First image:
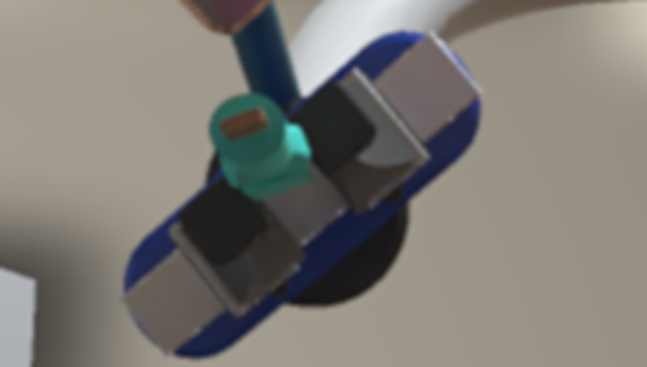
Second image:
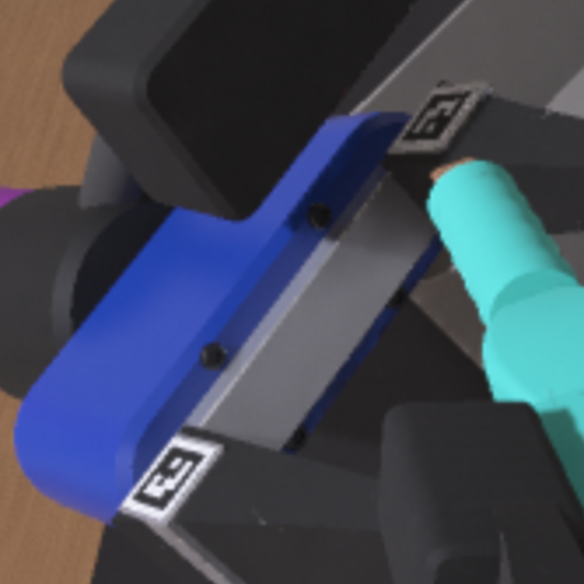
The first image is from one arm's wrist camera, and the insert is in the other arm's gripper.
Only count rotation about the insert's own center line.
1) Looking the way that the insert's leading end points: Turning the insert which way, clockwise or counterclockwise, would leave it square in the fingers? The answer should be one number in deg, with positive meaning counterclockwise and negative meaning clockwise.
-20
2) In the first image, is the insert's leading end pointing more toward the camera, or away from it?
toward
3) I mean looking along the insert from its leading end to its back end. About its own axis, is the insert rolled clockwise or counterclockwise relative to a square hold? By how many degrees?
clockwise, 20 degrees
